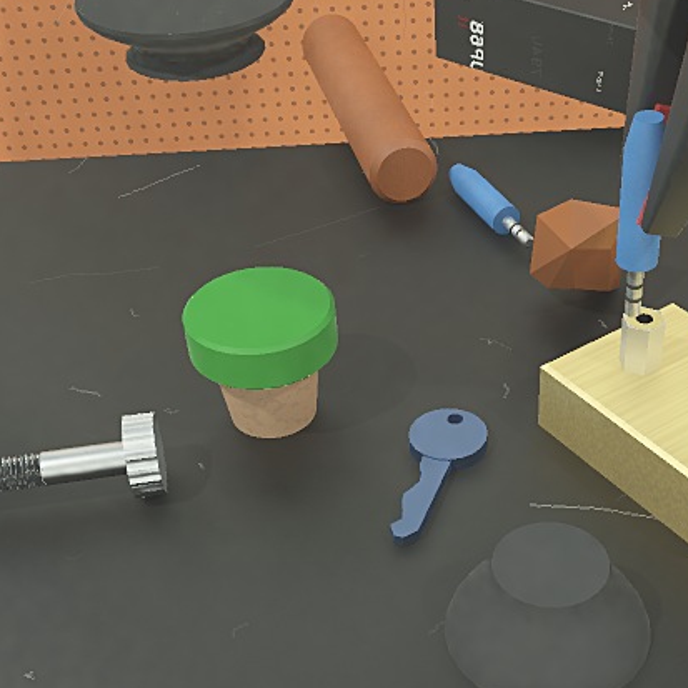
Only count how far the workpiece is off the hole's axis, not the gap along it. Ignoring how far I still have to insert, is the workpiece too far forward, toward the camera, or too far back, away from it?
It's too far forward.

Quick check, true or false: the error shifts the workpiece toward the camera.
True

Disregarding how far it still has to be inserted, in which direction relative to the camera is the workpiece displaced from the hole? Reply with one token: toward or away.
toward

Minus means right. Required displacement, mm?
-3 mm

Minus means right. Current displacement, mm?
3 mm

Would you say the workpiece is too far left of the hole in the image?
Yes
